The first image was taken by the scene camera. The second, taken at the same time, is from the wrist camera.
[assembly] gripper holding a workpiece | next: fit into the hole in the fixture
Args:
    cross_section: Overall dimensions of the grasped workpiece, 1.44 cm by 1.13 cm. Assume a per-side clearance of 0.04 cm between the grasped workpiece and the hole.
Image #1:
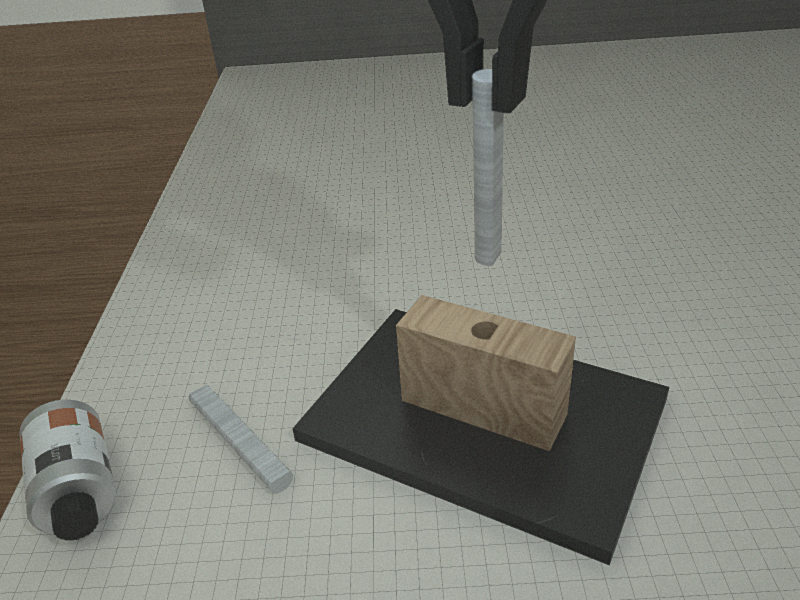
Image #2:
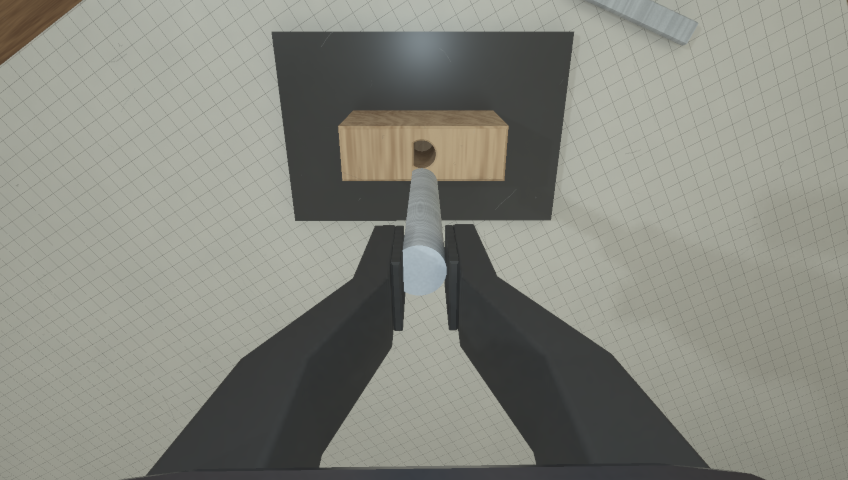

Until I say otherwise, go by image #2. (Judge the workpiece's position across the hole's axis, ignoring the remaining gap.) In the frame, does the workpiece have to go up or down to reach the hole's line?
It has to go up in the frame.
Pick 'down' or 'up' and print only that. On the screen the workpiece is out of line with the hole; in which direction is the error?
down
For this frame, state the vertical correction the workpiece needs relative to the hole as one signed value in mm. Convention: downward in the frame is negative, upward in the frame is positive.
+3 mm
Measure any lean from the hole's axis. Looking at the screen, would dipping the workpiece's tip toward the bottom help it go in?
No
